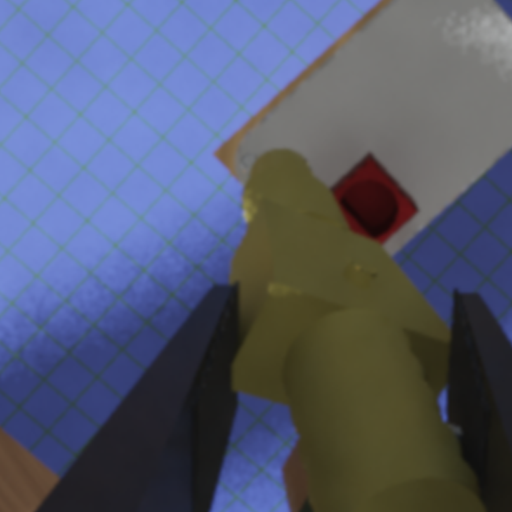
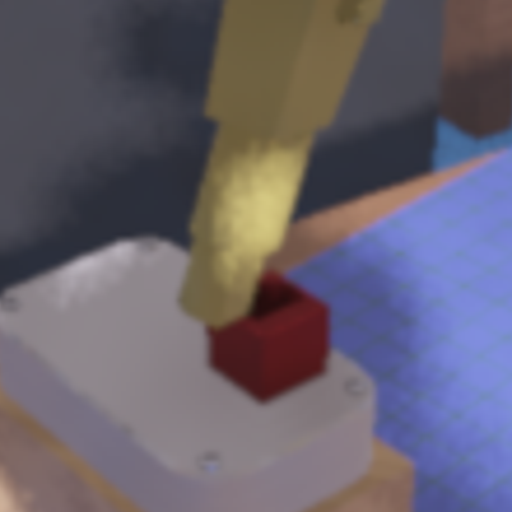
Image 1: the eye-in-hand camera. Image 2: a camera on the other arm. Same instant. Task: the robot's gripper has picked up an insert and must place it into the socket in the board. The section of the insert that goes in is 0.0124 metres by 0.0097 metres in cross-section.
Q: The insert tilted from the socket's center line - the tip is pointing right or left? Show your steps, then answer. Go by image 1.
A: Tip at (279, 176)
50 mm back along its center line: (325, 304)
If it were straight, that would be at (246, 220)
The difference has a component of 76.4 px right
At about 7.06 px/mm, that's 76.4 / 7.06 = 10.8 mm
Its back end leans asin(10.8 / 50) = 12° that way, so its tip points left
Final answer: left

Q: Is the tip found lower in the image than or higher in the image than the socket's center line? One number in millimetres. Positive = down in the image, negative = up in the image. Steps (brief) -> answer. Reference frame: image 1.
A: Tip at (279, 176), socket at (368, 209)
Gap along the axis ≈ 9.2 mm
Pushed straight in, it lands at (283, 170)
Its miss has a component of 39.1 px up in the image
Scale that way ≈ 4.72 px/mm
Offset = 39.1 / 4.72 = 8.3 mm
Final answer: -8.3

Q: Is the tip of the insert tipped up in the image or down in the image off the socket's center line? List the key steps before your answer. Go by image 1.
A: Tip at (279, 176)
50 mm back along its center line: (325, 304)
If it were straight, that would be at (246, 220)
The difference has a component of 88.7 px down in the image
At about 6.95 px/mm, that's 88.7 / 6.95 = 12.8 mm
Its back end leans asin(12.8 / 50) = 15° that way, so its tip points up in the image
Final answer: up

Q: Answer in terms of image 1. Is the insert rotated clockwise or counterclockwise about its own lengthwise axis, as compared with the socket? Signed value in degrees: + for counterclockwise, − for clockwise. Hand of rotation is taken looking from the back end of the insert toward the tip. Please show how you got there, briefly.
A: Across its tip, its midline runs from (253, 165) to (305, 186)
Matched to the socket, that would run from (259, 156) to (299, 195)
So it's rolled about 21° counterclockwise
Final answer: +21

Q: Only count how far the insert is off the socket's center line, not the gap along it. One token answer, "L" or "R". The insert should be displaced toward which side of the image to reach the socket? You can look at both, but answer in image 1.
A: R
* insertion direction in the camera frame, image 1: [-0.04, -0.06, 1.00]
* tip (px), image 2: (213, 312)
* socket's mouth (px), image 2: (268, 300)
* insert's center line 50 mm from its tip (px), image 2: (299, 17)
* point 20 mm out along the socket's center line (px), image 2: (269, 200)
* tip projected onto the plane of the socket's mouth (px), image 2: (214, 359)

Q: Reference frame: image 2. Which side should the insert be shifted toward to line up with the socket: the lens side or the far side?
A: the far side

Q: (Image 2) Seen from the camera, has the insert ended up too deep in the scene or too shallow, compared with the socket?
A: Too shallow

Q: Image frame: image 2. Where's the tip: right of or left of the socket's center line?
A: left

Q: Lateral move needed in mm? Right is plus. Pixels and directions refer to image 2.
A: 9.1 mm
